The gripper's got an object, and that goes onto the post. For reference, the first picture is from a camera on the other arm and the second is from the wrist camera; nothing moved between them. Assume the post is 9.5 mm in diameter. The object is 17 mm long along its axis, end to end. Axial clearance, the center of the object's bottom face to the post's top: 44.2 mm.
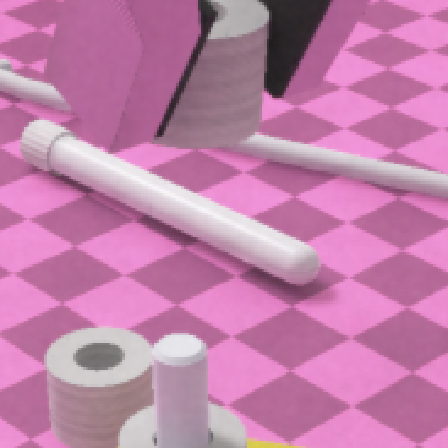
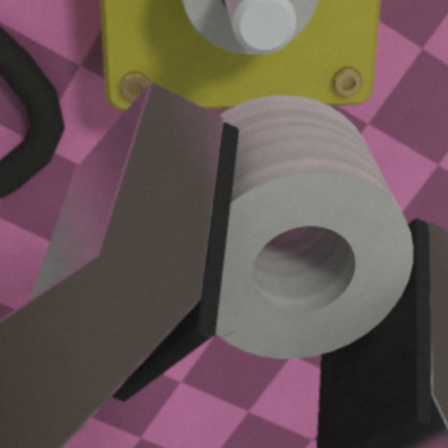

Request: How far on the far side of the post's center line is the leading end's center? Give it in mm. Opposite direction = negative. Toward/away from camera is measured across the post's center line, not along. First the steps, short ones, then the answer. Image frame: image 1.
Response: Image 1: leading end at x=186, y=118, post at x=179, y=345
Image 2: leading end at x=274, y=185, post at x=265, y=25
Let g be the gap along the axis, d the offset away from image 1's camera, and s the offset to the right in image 1
s ≈ 2.4 mm
In image 1 it looks 34.3 mm out along the axis: 0.84 g + 0.54 d = 34.3
In image 2 it looks -5.3 mm across the axis (right is positive): 1.0 d - 0.05 s = -5.3
Solving: g = 44.2 mm, d = -5.2 mm
Final answer: -5.2
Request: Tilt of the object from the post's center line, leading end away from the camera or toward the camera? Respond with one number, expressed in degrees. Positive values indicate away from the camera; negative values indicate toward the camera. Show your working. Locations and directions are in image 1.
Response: Leading end at x=186, y=118
10 mm back along its center line: x=189, y=56
If it were straight, that would be at x=184, y=56
The difference has a component of 0.9 px away from the camera
At about 2.75 px/mm, that's 0.9 / 2.75 = 0.3 mm
Its rear end leans asin(0.3 / 10) = 2° that way, so its leading end points toward the camera
Final answer: -2
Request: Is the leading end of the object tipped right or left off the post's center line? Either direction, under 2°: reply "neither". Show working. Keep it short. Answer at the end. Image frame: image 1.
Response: Leading end at x=186, y=118
10 mm back along its center line: x=189, y=56
If it were straight, that would be at x=184, y=56
The difference has a component of 5.0 px right
At about 6.74 px/mm, that's 5.0 / 6.74 = 0.7 mm
Its rear end leans asin(0.7 / 10) = 4° that way, so its leading end points left
Final answer: Left
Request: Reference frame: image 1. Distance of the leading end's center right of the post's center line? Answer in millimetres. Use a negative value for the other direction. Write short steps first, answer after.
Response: Leading end at x=186, y=118, post at x=179, y=345
Gap along the axis ≈ 44.2 mm
Pushed straight on, it lands at x=194, y=362
Its miss has a component of 14.5 px right
Scale that way ≈ 5.93 px/mm
Offset = 14.5 / 5.93 = 2.4 mm
Final answer: +2.4
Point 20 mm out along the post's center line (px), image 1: x=175, y=242
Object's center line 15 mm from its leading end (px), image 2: x=300, y=259
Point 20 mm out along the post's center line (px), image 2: x=283, y=74
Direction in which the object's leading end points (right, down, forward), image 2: [-0.17, -0.56, 0.81]
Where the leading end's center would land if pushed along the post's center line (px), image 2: x=236, y=51
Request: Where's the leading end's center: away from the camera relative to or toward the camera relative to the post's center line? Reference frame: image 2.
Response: Away
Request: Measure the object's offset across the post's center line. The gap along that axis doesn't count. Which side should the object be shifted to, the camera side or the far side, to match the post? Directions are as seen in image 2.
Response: The camera side, 2.4 mm.
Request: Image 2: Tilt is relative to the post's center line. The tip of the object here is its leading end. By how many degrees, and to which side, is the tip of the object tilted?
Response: 2° to the left
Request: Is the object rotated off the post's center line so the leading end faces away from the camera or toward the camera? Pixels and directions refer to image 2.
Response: Toward
